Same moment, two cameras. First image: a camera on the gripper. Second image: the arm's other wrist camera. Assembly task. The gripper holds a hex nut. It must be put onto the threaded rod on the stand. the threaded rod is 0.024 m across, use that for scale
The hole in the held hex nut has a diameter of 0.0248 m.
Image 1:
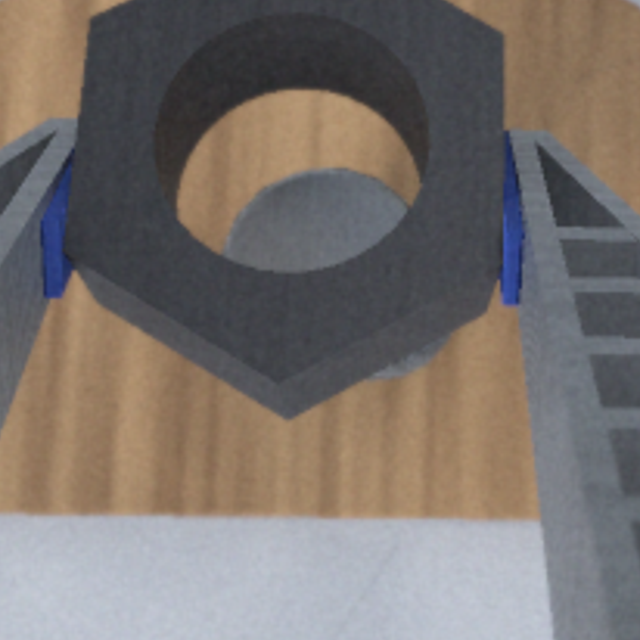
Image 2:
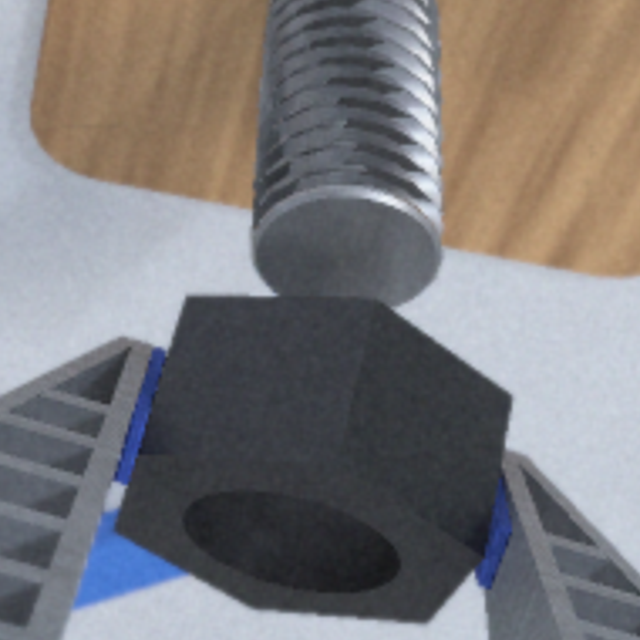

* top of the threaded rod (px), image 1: [322, 270]
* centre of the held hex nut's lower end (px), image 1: [300, 202]
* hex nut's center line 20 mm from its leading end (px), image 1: [293, 139]
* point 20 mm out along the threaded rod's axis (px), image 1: [287, 255]
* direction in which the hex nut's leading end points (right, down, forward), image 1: [-0.10, 0.37, 0.92]
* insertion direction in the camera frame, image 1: [0.04, 0.20, 0.98]
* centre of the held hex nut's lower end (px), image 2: [329, 387]
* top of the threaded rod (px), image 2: [346, 259]
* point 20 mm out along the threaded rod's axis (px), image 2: [342, 392]
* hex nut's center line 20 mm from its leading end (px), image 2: [291, 541]
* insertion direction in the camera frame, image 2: [0.03, -0.77, 0.64]
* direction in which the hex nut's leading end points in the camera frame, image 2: [0.21, -0.83, 0.51]
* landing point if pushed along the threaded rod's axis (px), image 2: [332, 289]
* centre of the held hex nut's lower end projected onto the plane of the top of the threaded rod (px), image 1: [326, 218]
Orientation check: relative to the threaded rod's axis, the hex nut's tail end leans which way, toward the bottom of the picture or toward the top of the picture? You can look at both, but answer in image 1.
up
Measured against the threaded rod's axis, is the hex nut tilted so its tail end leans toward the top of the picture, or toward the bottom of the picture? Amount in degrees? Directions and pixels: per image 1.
up, 10°
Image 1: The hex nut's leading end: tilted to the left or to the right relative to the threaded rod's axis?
left
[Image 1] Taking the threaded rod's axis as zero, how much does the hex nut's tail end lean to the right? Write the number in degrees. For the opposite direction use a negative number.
8
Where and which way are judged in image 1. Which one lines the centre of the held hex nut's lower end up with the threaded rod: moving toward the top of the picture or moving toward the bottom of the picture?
down
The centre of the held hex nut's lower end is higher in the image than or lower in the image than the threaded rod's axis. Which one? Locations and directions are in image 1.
higher
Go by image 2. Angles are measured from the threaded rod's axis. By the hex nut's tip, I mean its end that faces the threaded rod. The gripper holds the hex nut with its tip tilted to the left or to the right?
The tip is tilted to the right.
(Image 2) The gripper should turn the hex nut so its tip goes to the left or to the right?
So the tip goes to the left.
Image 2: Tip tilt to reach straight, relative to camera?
8° away from the camera.
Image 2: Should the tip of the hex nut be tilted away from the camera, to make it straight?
Yes
